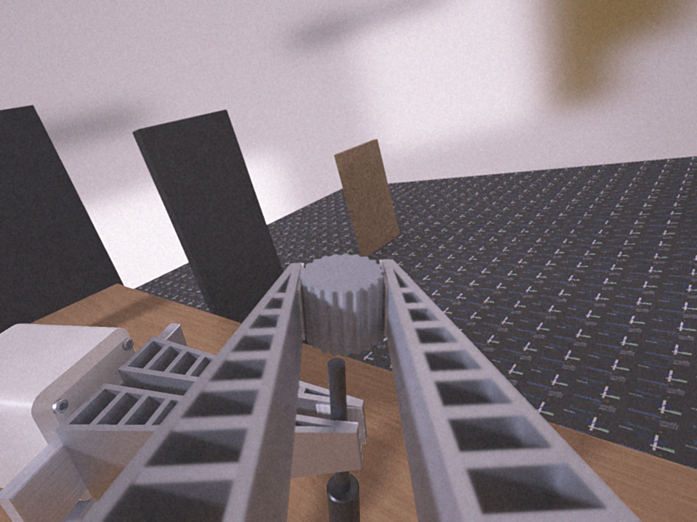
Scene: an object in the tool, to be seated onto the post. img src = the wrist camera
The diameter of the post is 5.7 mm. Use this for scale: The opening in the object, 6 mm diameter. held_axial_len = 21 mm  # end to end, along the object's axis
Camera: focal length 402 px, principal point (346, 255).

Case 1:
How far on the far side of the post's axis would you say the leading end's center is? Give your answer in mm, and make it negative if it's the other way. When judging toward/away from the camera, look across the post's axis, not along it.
2
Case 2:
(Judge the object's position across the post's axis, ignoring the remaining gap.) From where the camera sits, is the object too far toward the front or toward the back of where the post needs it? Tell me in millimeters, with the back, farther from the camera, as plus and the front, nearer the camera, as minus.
+2 mm
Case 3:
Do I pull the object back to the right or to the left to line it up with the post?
left
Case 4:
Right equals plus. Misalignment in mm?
3 mm
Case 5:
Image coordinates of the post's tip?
(336, 363)
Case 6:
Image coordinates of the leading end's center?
(344, 331)
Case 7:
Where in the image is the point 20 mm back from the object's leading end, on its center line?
(342, 273)
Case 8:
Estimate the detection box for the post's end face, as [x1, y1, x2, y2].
[327, 357, 345, 369]
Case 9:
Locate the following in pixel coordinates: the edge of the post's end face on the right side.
(345, 363)
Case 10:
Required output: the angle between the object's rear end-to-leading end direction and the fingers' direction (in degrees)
90.0°
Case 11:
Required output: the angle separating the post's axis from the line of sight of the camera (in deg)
49.5°
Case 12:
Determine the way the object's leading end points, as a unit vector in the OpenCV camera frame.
[0.03, 0.90, 0.43]
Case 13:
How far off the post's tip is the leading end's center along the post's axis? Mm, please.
11 mm
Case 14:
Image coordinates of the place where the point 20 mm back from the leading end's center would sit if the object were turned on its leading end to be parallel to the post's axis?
(342, 273)
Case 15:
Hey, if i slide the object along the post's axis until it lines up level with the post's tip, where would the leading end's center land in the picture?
(345, 360)
